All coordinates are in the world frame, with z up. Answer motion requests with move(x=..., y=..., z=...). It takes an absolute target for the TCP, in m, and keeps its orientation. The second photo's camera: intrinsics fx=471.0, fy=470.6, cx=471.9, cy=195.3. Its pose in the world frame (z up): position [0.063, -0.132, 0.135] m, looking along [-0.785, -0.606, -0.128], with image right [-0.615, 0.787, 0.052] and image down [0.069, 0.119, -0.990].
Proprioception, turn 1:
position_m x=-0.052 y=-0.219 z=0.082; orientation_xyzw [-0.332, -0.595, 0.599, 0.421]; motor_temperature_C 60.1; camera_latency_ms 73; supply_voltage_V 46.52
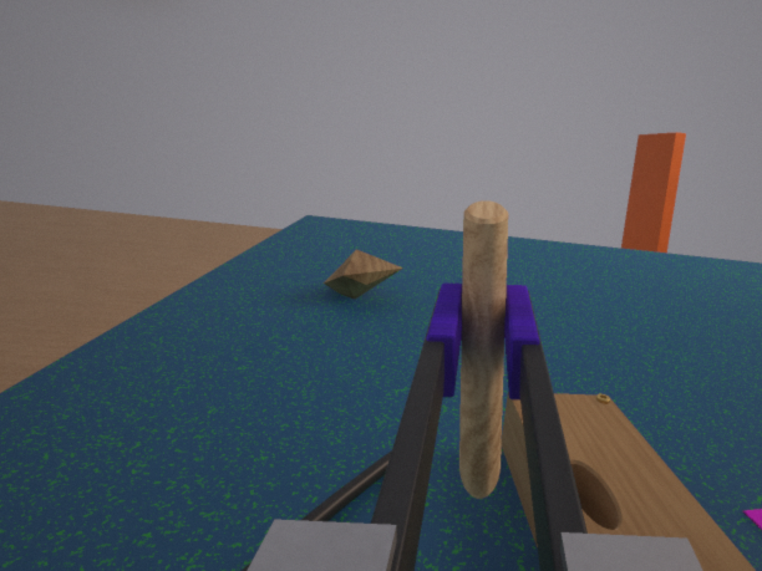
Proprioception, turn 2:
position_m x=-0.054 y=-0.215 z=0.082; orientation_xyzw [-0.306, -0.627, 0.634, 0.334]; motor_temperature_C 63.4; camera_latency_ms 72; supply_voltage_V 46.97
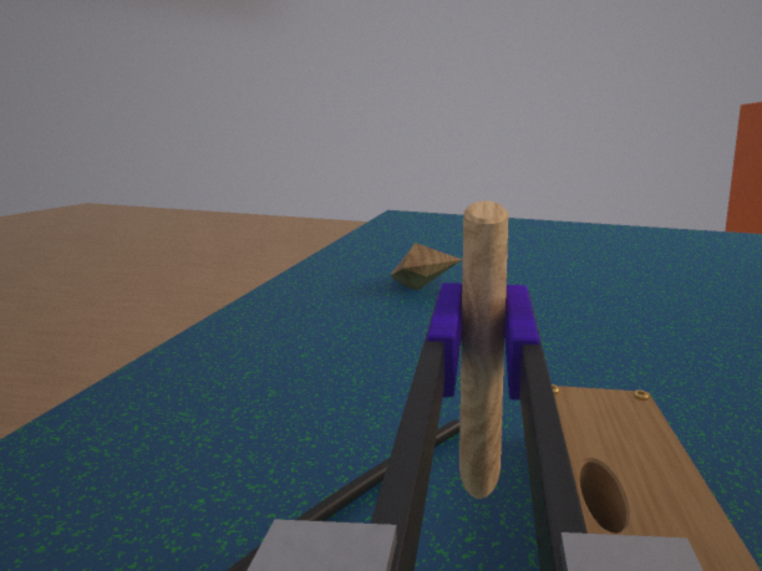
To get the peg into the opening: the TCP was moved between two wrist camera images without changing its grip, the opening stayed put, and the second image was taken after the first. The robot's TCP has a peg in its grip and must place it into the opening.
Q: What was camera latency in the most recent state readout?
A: 72 ms
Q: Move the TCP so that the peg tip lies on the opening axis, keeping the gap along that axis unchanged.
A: move(x=-0.087, y=-0.186, z=0.082)
